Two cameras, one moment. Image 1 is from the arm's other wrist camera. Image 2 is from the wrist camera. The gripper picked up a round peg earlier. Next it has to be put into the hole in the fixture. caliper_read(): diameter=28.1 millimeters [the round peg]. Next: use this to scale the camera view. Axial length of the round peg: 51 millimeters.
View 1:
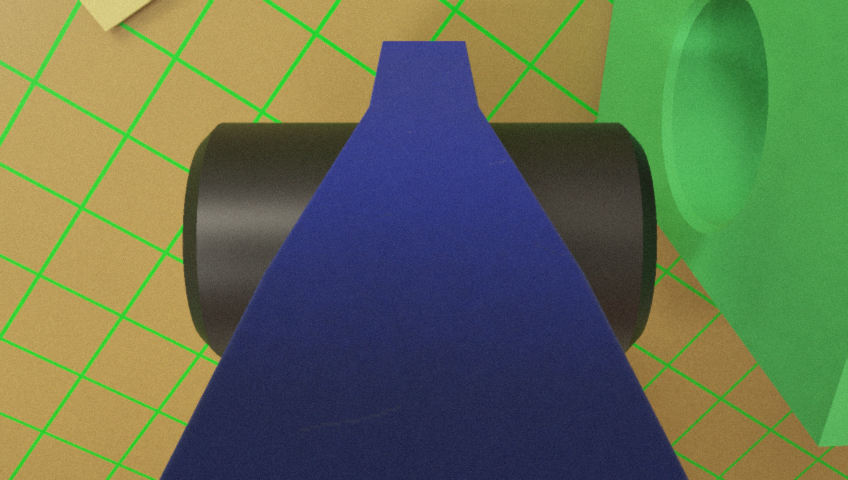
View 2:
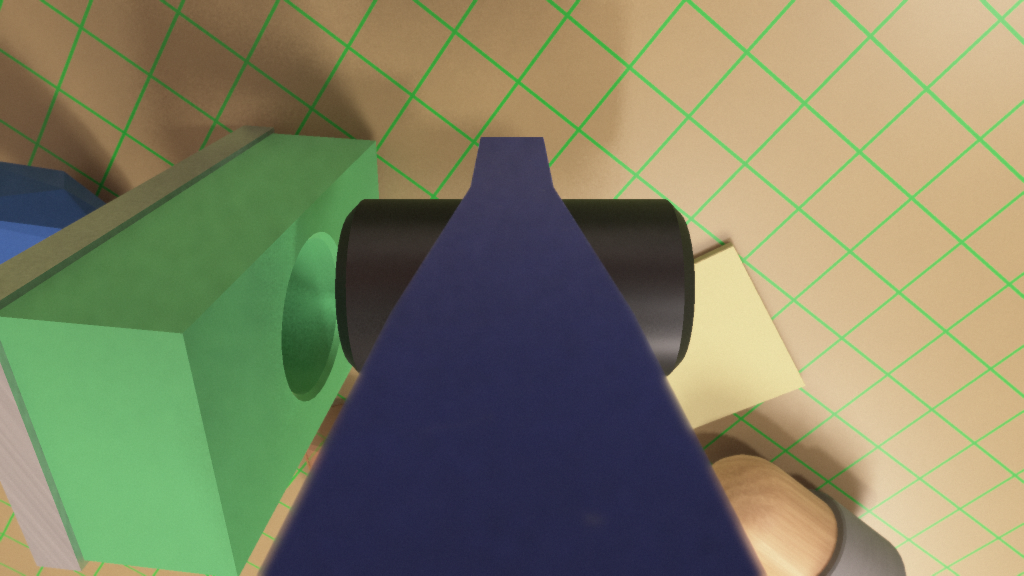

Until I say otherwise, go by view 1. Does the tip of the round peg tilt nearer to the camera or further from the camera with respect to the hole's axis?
Nearer

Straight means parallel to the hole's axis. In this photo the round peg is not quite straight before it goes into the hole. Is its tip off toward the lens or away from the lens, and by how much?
Toward the lens, 6°

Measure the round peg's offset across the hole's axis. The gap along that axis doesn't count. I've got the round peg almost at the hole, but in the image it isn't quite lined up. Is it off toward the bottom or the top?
bottom

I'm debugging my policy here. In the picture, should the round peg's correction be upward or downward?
Upward

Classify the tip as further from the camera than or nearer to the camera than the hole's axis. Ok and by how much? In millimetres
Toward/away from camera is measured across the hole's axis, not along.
5 mm nearer

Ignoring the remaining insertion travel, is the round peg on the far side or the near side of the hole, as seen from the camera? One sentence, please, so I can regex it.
It is on the near side.
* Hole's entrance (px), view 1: (707, 110)
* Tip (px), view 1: (630, 240)
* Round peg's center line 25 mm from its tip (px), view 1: (423, 240)
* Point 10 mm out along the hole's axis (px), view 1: (630, 110)
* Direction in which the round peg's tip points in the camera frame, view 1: [1.00, 0.00, 0.00]
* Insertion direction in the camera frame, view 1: [0.99, -0.01, 0.11]
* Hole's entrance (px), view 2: (316, 316)
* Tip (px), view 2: (355, 288)
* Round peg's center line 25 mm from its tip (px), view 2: (512, 288)
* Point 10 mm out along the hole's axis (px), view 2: (370, 321)
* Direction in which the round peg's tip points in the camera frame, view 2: [-1.00, 0.00, 0.00]
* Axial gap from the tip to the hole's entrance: 11 mm
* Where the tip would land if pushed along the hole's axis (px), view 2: (285, 282)
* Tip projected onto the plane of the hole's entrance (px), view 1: (720, 239)
